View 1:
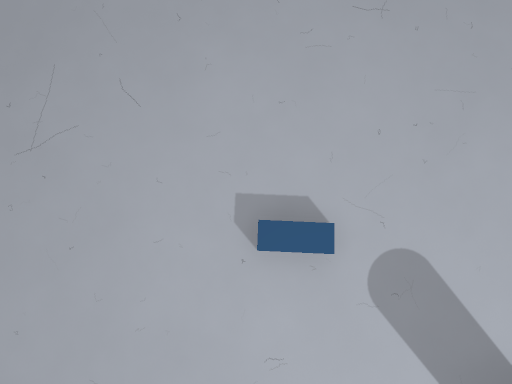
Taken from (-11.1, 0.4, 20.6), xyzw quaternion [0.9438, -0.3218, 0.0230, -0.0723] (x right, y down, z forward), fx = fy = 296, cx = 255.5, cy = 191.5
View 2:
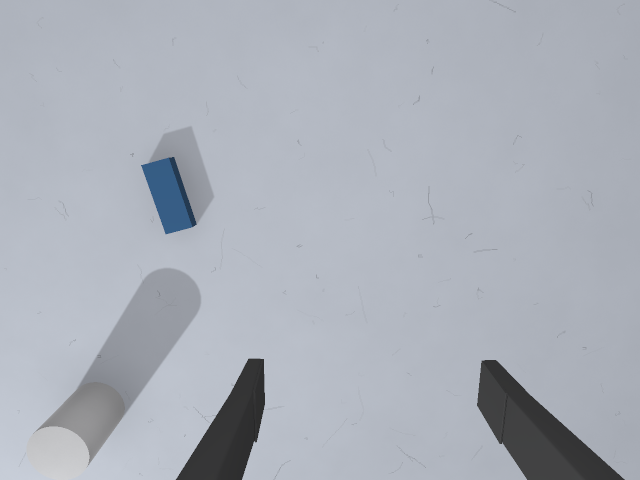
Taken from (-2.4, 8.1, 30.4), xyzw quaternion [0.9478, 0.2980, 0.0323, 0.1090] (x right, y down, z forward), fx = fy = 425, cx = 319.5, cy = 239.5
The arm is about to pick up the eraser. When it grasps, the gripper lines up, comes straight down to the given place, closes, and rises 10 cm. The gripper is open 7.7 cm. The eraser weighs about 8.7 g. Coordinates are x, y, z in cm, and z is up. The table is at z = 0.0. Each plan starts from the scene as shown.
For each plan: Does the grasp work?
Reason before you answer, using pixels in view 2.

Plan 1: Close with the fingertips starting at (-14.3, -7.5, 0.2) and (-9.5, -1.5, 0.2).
Open fingertips: (65, 226) and (164, 196)
Their height above the table: 0.2 cm
Way in: a finger hits the eraser at (155, 185).
Answer: No

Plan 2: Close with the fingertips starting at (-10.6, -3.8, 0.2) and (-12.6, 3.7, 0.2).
Open fingertips: (134, 213) and (161, 107)
Their height above the table: 0.2 cm
Way in: clear.
The fingers overlap it by 0.9 cm from their tips.
They meet a corner or a slope.
That's too steep for friction to hold.
Answer: No

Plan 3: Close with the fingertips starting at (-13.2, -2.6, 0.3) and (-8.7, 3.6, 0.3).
Open fingertips: (109, 178) and (210, 142)
Their height above the table: 0.3 cm
Way in: clear.
The fingers overlap it by 0.7 cm from their tips.
Width at the pads: 2.0 cm
Once gripped, the pads press on it head-on.
Weight: about 8.7 g
Center of mass: (169, 195), 2.2 cm horizontally from the middle of where it's gripped
The pads can hold that.
Answer: Yes
